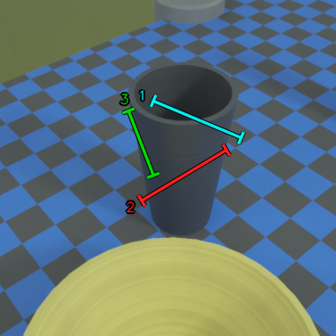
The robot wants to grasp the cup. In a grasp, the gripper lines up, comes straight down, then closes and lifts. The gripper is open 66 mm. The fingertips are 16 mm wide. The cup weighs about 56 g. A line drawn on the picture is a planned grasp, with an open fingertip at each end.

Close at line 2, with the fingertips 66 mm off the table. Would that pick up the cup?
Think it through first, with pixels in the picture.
Open fingertips: (141, 200) and (226, 149)
Way in: a finger hits the cup at (237, 99).
Answer: No.
